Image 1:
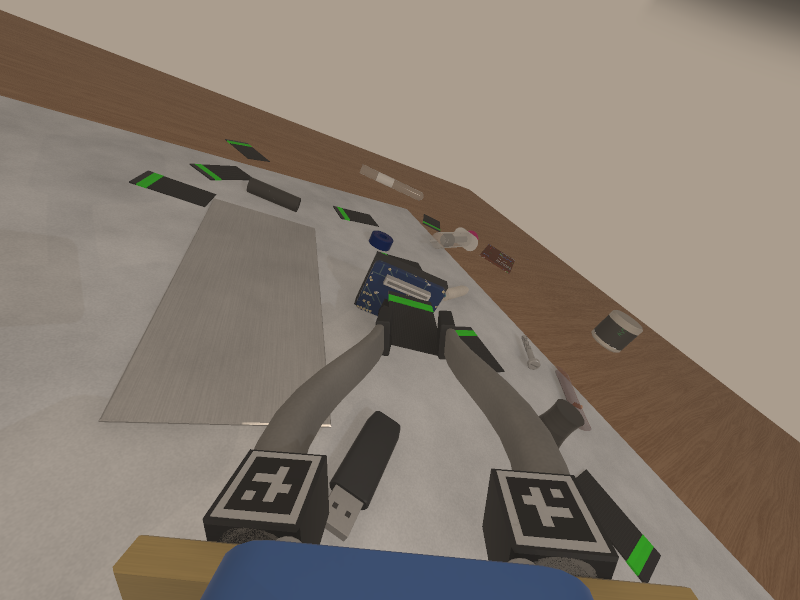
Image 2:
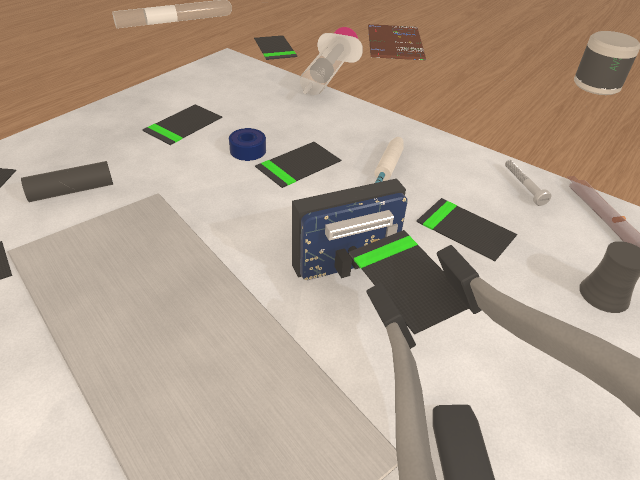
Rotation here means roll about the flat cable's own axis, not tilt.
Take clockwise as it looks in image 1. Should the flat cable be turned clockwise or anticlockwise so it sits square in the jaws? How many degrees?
19 degrees anticlockwise
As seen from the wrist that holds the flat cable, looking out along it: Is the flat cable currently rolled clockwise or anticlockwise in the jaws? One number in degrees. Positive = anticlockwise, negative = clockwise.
-19
